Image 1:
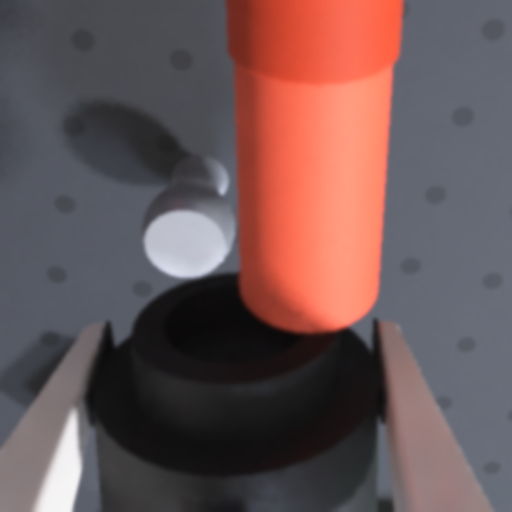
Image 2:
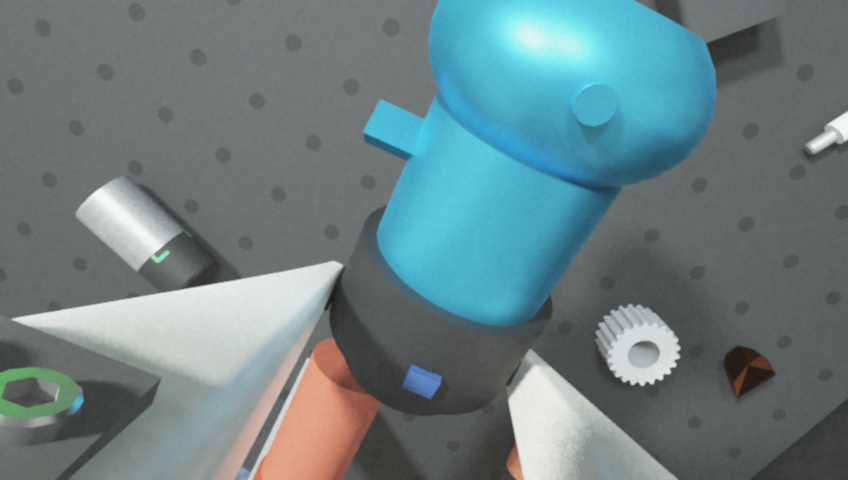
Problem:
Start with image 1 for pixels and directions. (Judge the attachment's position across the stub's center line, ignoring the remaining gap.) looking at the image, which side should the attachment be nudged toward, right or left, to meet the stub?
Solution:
right
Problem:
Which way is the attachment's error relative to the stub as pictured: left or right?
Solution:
Left
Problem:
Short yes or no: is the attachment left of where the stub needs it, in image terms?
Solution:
Yes
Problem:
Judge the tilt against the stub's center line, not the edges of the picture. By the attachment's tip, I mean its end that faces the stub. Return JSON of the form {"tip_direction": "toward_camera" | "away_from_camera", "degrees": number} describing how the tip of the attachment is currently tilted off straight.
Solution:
{"tip_direction": "away_from_camera", "degrees": 12}
